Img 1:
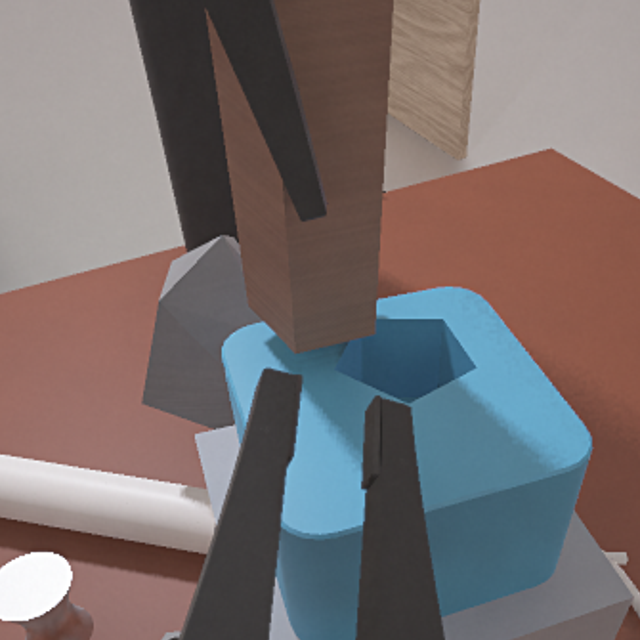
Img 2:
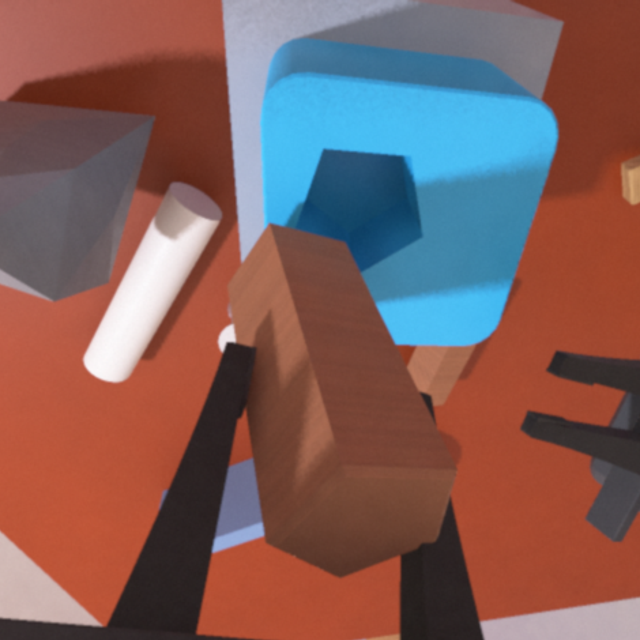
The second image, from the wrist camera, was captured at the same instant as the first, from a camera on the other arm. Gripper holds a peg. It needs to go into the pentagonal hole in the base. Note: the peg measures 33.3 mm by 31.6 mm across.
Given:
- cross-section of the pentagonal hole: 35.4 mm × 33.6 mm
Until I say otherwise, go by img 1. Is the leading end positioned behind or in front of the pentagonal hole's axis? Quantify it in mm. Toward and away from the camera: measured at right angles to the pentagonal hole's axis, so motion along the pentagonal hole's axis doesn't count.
12 mm behind
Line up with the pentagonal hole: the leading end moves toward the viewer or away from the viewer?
toward
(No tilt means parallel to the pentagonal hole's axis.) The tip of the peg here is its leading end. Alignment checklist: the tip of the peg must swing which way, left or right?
right
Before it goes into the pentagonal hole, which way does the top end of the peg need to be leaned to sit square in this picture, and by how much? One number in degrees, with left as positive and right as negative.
2°
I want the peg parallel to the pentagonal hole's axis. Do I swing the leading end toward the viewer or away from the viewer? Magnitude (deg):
9 degrees toward
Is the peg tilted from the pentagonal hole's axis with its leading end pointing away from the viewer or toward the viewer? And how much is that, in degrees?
9 degrees away
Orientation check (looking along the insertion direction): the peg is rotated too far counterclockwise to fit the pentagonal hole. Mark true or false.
False
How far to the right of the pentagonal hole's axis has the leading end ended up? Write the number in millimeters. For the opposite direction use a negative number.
-22
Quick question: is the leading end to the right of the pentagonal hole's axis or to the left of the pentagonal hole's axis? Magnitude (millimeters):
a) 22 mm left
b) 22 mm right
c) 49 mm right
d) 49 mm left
a
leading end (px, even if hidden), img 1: x=317, y=308
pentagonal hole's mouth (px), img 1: x=404, y=354
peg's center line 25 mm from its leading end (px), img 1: x=314, y=229
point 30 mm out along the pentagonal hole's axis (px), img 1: x=408, y=247
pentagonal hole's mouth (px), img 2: x=362, y=212
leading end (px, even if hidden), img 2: x=292, y=278
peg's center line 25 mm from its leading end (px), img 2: x=309, y=331
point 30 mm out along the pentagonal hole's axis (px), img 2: x=374, y=267
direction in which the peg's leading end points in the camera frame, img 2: [-0.28, -0.69, 0.67]
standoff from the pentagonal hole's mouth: 6 mm
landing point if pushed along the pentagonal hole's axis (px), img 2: x=292, y=268
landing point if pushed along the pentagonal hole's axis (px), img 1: x=319, y=326
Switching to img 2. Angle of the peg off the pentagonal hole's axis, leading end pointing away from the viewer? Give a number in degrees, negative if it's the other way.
-2
